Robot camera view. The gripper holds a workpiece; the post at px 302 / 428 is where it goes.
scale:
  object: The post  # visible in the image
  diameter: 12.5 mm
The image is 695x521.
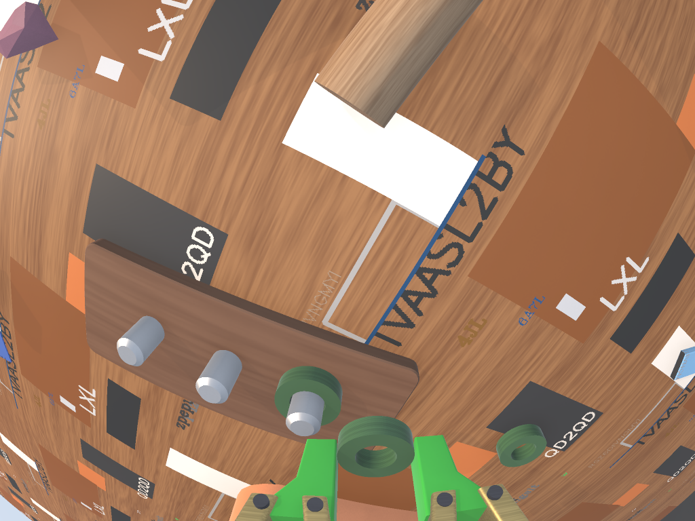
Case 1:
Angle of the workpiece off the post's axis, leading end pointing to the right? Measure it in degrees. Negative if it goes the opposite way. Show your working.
Leading end at [375, 439]
10 mm back along its center line: [375, 462]
If it were straight, that would be at [375, 461]
The difference has a component of 0.7 px to the right
At about 3.1 px/mm, that's 0.7 / 3.1 = 0.2 mm
Its back end leans asin(0.2 / 10) = 1° that way, so its leading end points to the left
So: -1
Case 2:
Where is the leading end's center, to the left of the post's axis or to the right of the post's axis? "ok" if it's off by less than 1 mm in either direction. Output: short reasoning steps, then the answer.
Leading end at [375, 439], post at [302, 428]
Gap along the axis ≈ 2.0 mm
Pushed straight on, it lands at [375, 434]
Its miss has a component of 73.8 px to the right
Scale that way ≈ 2.91 px/mm
Offset = 73.8 / 2.91 = 25.4 mm
So: right
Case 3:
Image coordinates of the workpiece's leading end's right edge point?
[411, 440]
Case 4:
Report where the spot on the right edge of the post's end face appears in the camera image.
[314, 430]
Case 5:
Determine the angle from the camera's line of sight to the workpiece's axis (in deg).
52°
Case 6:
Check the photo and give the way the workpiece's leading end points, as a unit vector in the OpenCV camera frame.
[0.04, -0.38, 0.92]
